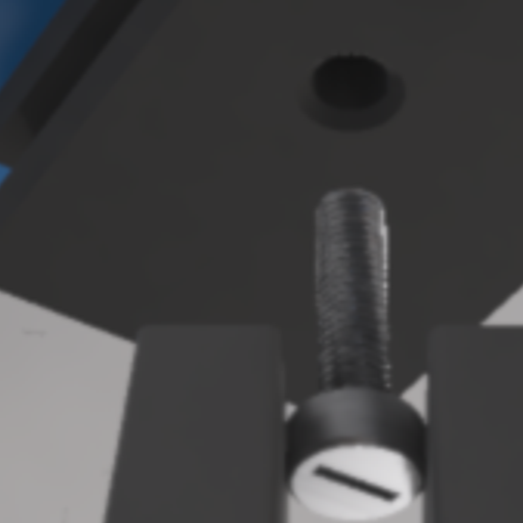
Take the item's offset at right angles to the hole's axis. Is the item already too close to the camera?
Yes
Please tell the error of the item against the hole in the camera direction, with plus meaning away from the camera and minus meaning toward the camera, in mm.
-0.9 mm
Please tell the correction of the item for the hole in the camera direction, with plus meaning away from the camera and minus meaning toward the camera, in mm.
+0.9 mm
